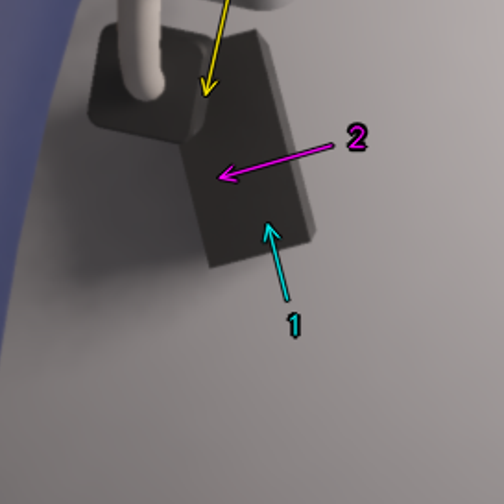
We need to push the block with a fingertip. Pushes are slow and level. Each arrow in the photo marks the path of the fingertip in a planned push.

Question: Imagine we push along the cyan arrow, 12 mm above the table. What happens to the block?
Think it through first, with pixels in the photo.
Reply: The push goes from (287, 300) to (268, 225).
In the photo, it goes mostly up.
The center of mass is at (241, 148). Projected to the push's height, it's at (246, 148).
The push's line passes through the center of mass.
Pushing up, through the center of mass, slides it with almost no turn.
Answer: It slides along with almost no turn.
